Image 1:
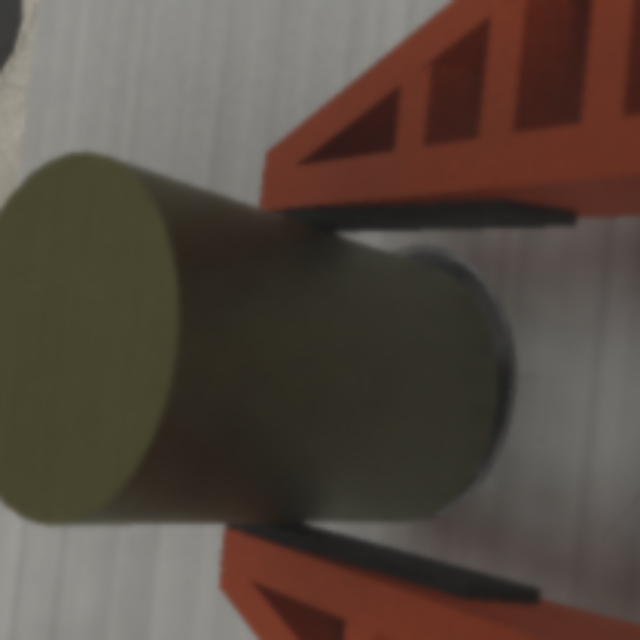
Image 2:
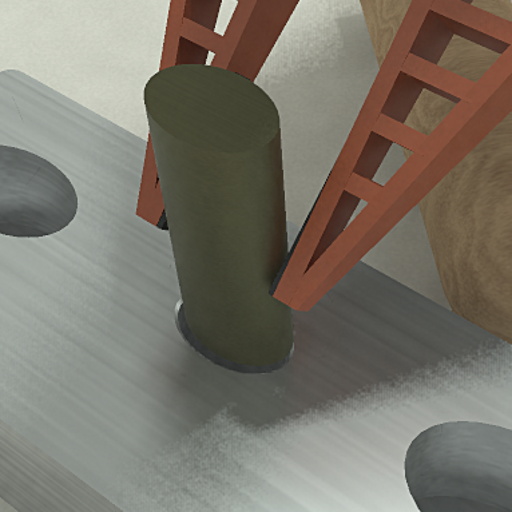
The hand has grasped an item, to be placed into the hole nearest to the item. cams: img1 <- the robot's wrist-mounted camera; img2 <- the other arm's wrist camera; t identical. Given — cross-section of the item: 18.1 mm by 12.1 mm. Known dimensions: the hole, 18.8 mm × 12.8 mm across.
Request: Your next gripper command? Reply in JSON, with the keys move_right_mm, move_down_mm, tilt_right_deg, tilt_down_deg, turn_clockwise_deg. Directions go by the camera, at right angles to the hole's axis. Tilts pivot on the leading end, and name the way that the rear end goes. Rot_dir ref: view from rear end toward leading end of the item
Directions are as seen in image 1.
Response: {"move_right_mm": 0.0, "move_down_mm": -0.8, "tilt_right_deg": 7, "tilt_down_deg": 2, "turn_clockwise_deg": 0}
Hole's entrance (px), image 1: (414, 382)
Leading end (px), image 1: (409, 392)
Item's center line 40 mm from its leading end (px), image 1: (141, 349)
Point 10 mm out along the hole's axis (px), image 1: (382, 377)
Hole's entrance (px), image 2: (233, 329)
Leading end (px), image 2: (238, 323)
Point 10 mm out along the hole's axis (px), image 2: (234, 286)
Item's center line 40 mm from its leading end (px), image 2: (216, 149)
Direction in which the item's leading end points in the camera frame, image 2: [0.11, 0.64, 0.76]
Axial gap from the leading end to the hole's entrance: 1.9 mm
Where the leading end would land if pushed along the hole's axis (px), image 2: (238, 331)
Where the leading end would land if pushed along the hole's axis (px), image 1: (415, 393)
